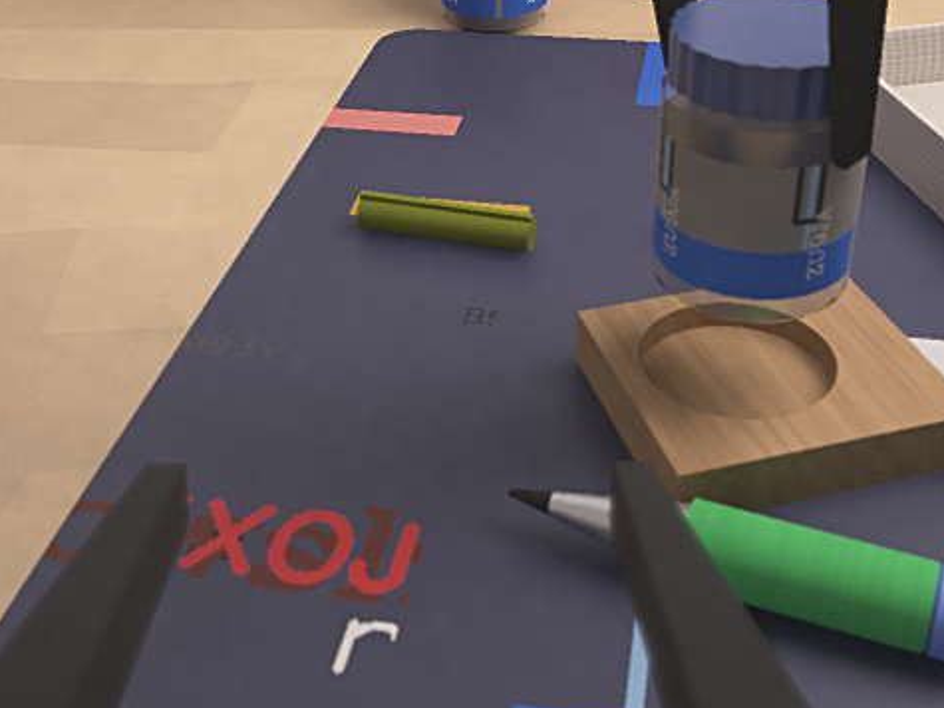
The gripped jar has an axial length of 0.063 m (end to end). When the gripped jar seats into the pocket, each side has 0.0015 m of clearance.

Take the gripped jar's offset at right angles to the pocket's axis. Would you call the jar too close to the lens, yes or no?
Yes
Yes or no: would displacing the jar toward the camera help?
No
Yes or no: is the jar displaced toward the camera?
Yes
